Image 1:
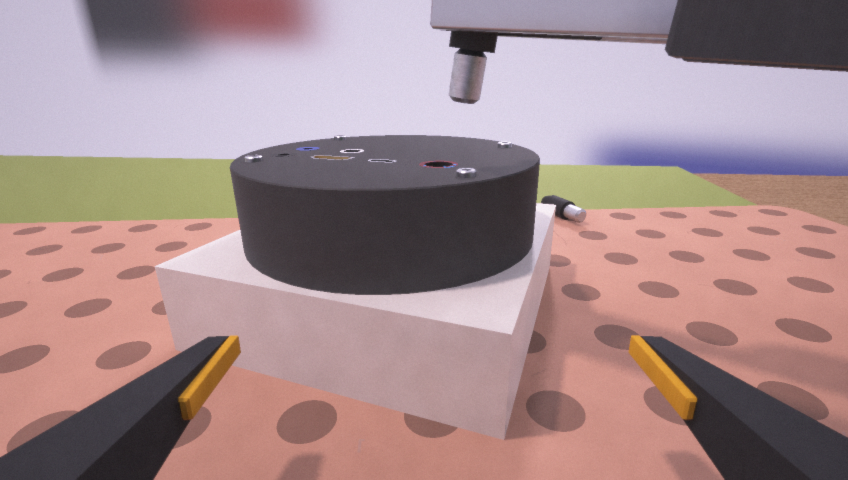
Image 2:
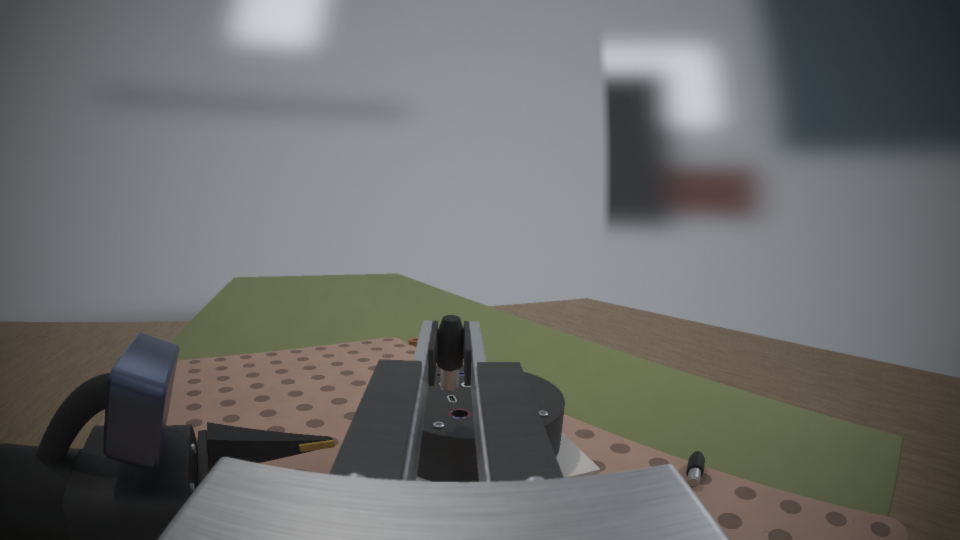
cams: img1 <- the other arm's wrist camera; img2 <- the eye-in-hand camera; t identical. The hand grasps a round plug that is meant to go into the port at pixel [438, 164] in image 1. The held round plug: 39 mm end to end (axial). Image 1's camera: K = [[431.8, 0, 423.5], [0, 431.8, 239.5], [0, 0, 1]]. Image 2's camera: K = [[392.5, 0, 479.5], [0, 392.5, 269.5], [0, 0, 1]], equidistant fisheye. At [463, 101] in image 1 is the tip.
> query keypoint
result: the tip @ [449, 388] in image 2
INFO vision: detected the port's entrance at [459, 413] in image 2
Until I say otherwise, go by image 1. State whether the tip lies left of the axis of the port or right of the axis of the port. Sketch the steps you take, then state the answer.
Tip at [463, 101], port at [438, 164]
Gap along the axis ≈ 20.3 mm
Pushed straight in, it lands at [461, 170]
Its miss has a component of 23.3 px right
Scale that way ≈ 3.12 px/mm
Offset = 23.3 / 3.12 = 7.5 mm
Final answer: right
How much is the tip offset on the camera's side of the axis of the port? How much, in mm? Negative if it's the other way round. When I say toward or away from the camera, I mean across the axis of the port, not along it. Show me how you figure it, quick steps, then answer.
Image 1: tip at [463, 101], port at [438, 164]
Image 2: tip at [449, 388], port at [459, 413]
Let g be the gap along the axis, d the offset away from image 1's camera, and s the offset to the right in image 1
s ≈ 7.5 mm
In image 1 it looks 17.9 mm out along the axis: 0.98 g + 0.19 d = 17.9
In image 2 it looks -5.4 mm across the axis (right is positive): 0.86 d + 0.51 s = -5.4
Solving: g = 20.3 mm, d = -10.7 mm
Final answer: 10.7
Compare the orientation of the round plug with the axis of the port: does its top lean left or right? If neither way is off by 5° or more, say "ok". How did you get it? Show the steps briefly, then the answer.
Tip at [463, 101]
10 mm back along its center line: [469, 65]
If it were straight, that would be at [464, 65]
The difference has a component of 5.0 px right
At about 3.54 px/mm, that's 5.0 / 3.54 = 1.4 mm
Its top leans asin(1.4 / 10) = 8° that way, so its tip points left
Final answer: right
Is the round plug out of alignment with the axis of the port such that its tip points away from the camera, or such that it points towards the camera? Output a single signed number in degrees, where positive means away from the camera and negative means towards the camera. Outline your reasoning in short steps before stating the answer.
If it were straight, the round plug would be seen about 87° from end-on
It's seen about 84° from end-on
Its top leans 87 - 84 = 3° towards the camera, so its tip points away from the camera
Final answer: 3
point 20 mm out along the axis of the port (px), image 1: [438, 101]
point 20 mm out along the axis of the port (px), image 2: [460, 380]
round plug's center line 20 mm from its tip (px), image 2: [450, 353]
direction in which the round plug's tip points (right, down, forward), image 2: [-0.05, 0.97, 0.24]
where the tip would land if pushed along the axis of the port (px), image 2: [449, 423]
